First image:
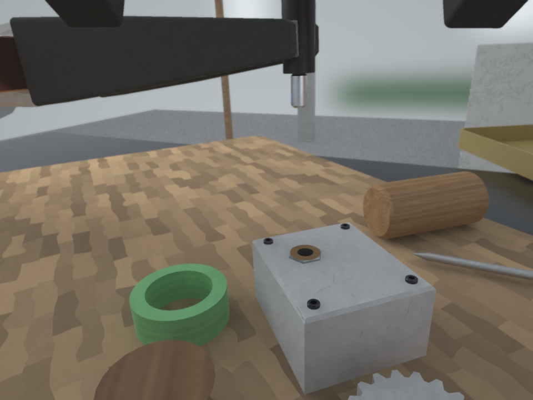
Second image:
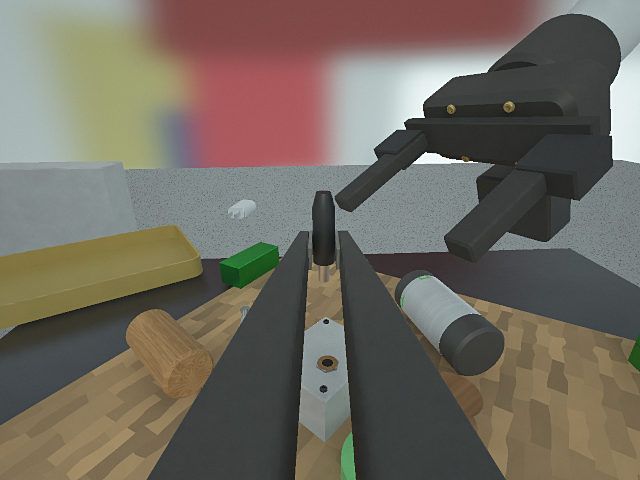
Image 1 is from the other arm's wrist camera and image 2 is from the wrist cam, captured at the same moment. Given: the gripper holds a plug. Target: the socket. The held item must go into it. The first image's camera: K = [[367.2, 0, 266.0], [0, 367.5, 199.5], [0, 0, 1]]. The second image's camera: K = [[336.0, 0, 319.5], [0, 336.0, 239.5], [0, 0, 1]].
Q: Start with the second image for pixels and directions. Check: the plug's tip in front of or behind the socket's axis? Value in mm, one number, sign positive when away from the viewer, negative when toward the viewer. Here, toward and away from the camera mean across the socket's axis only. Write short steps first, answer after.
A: The second image: tip at (324, 281), socket at (327, 362)
The first image: tip at (299, 107), socket at (305, 252)
Let g be the gap along the axis, d the offset away from the second image's camera, and s the offset to the right in the second image
s ≈ -1.6 mm
In the second image it looks 37.8 mm out along the axis: 0.73 g + 0.68 d = 37.8
In the first image it looks 48.4 mm out along the axis: 0.87 g - 0.21 d - 0.45 s = 48.4
Solving: g = 54.2 mm, d = -2.6 mm
Answer: -2.6

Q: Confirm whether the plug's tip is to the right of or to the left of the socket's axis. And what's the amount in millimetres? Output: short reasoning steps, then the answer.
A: Tip at (324, 281), socket at (327, 362)
Gap along the axis ≈ 54.1 mm
Pushed straight in, it lands at (324, 366)
Its miss has a component of 3.0 px to the left
Scale that way ≈ 1.79 px/mm
Offset = 3.0 / 1.79 = 1.7 mm
Answer: 1.7 mm left
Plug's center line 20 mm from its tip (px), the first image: (298, 42)
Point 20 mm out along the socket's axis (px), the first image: (305, 204)
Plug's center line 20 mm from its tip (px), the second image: (323, 243)
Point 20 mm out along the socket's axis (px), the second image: (327, 333)
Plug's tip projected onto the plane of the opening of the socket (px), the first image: (300, 248)
